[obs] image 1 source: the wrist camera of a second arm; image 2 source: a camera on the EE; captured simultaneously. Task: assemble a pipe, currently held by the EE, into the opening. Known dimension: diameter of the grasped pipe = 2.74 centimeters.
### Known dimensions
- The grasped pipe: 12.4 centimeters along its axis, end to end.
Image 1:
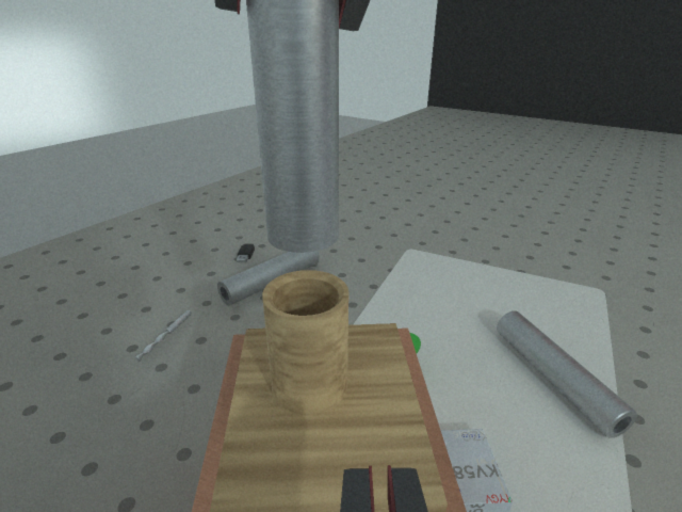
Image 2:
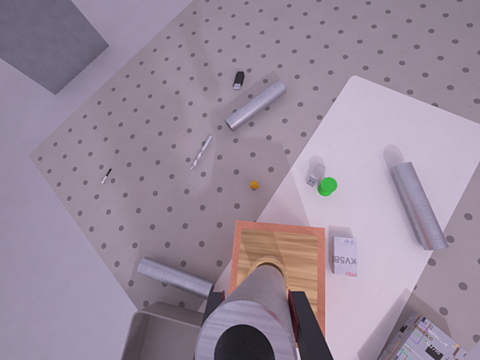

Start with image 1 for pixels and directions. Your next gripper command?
It's lined up and straight, so slide it straight in.
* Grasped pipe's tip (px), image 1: x=303, y=235
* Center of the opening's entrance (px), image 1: x=305, y=292
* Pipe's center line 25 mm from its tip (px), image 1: x=300, y=172
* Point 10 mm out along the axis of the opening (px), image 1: x=305, y=271
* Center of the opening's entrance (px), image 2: x=267, y=279
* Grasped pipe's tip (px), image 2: x=266, y=284
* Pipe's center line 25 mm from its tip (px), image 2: x=264, y=290
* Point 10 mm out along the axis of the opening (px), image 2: x=267, y=280
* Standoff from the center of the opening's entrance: 26 mm
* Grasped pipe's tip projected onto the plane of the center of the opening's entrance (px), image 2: x=267, y=279
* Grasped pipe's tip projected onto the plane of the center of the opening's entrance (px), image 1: x=305, y=292
